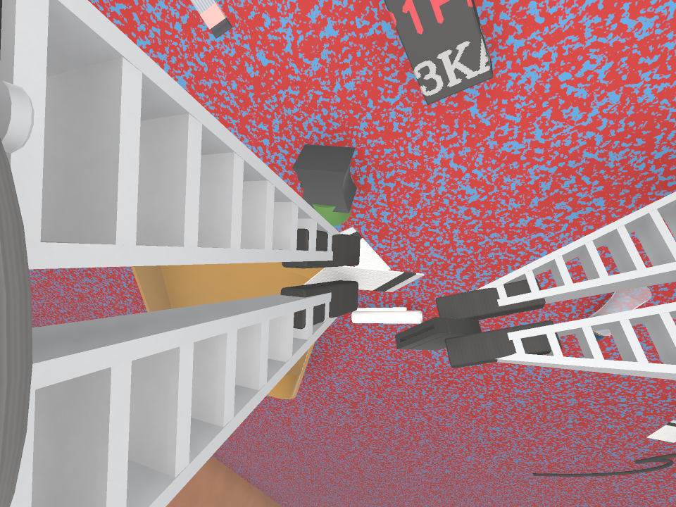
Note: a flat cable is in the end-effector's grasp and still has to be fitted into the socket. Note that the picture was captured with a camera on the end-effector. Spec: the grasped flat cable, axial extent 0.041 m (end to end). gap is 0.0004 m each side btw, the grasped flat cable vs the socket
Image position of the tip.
[407, 283]
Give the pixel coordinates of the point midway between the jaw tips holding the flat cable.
[349, 272]
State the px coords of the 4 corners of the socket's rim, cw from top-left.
[399, 339], [433, 324], [433, 328], [399, 342]
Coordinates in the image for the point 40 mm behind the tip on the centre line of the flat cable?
[318, 275]
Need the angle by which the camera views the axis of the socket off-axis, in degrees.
49°
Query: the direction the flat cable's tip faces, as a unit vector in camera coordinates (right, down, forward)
[0.87, 0.11, 0.49]
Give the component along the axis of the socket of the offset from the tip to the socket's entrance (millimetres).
5.8 mm
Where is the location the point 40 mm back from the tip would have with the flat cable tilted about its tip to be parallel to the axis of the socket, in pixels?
[318, 271]
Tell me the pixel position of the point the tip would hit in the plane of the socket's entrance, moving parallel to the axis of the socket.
[418, 284]
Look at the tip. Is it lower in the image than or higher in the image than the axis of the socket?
Higher
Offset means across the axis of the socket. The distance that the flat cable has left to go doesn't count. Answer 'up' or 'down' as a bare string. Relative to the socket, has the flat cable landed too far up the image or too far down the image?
up
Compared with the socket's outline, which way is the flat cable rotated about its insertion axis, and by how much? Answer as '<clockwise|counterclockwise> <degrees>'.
clockwise 3
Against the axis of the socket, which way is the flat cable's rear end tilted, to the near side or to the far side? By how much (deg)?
0°
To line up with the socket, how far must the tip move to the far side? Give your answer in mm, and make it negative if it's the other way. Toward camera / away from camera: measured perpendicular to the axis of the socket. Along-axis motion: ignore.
-0.2
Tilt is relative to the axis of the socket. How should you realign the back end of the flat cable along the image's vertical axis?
Tilt it up
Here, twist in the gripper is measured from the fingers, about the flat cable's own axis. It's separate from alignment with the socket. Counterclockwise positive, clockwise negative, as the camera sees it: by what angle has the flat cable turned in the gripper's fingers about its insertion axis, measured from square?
25°
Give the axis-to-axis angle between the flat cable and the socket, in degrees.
2°
